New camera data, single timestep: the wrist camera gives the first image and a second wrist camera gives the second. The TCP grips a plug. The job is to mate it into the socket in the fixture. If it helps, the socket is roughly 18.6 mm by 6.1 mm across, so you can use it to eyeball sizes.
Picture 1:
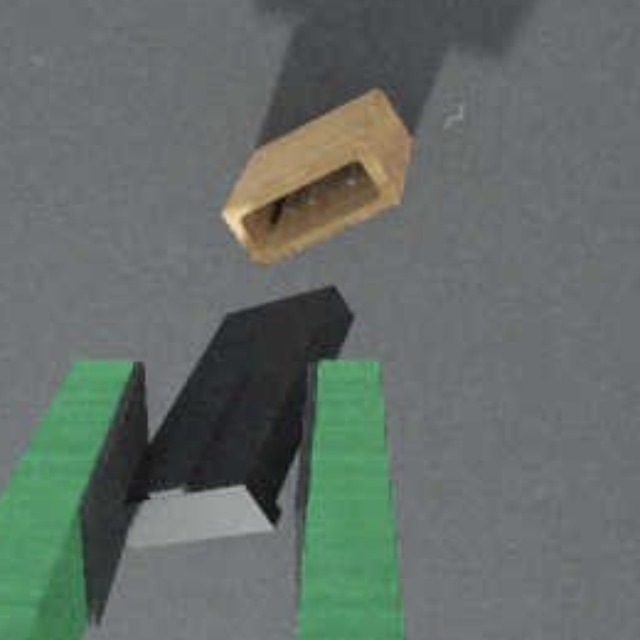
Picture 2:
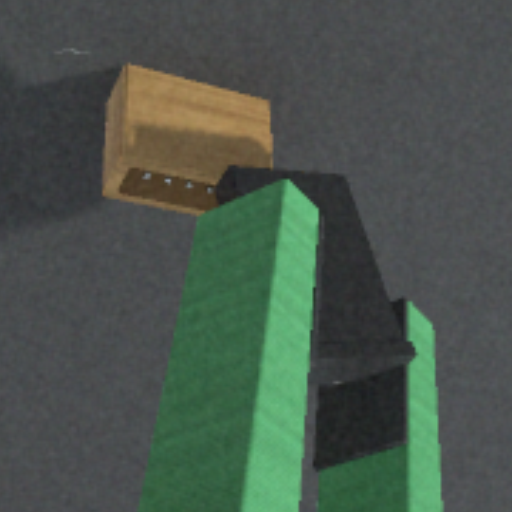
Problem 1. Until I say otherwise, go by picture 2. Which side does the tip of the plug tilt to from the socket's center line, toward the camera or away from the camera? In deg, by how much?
3 degrees toward

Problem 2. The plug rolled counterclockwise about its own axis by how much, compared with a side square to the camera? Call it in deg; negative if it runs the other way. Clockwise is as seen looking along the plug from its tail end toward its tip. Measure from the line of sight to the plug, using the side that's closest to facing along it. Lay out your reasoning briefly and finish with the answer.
Across its tip, its midline runs from (220, 176) to (337, 185)
Square to the camera, that would run from (216, 201) to (344, 161)
So it's rolled about 36° clockwise
Answer: -36

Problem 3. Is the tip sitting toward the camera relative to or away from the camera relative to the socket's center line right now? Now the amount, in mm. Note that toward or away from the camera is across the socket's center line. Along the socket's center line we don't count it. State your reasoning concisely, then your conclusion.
Picture 2: tip at (280, 181), socket at (189, 194)
Picture 1: tip at (289, 314), socket at (309, 208)
Let g be the gap along the axis, d the offset away from picture 2's camera, and s the offset to the right in picture 2
s ≈ 12.4 mm
In picture 2 it looks -1.8 mm out along the axis: 0.79 g + 0.61 d - 0.03 s = -1.8
In picture 1 it looks 2.3 mm across the axis (right is positive): -0.95 d - 0.3 s = 2.3
Solving: g = 3.1 mm, d = -6.3 mm
Answer: 6.3 mm toward

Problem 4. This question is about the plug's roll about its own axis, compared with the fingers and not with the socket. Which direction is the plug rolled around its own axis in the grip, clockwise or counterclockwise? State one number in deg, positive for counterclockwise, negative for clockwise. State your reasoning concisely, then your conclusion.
Across its tip, its midline runs from (220, 176) to (337, 185)
Square in the fingers, that would run from (243, 155) to (314, 204)
So it's rolled about 31° counterclockwise
Answer: 31

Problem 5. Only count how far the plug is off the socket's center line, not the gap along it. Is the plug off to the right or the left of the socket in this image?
The right

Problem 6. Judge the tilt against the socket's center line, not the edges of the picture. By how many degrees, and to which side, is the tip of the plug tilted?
12° to the left

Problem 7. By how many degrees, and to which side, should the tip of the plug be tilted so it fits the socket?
12° to the right
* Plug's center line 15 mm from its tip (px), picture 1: (241, 407)
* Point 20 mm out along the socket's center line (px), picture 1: (274, 304)
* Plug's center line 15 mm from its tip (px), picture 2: (310, 273)
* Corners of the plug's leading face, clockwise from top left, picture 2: (228, 163), (346, 173), (328, 197), (212, 189)
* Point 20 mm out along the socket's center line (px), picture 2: (189, 316)
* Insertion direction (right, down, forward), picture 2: [-0.13, -0.80, 0.59]
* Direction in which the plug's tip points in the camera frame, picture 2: [-0.32, -0.81, 0.49]
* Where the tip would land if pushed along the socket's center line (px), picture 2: (279, 162)
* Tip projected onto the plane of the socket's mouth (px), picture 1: (294, 299)
